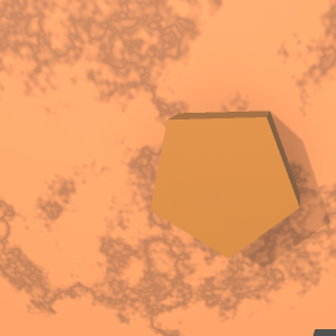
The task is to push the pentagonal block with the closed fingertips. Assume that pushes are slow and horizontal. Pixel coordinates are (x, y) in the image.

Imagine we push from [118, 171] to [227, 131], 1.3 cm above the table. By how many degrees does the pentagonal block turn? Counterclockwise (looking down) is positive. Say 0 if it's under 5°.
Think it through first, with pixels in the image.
In the image, it goes mostly right.
The center of mass is at [226, 179].
The push's line passes above the center of mass.
Pushing right, above the center of mass, turns it clockwise.
Answer: -30
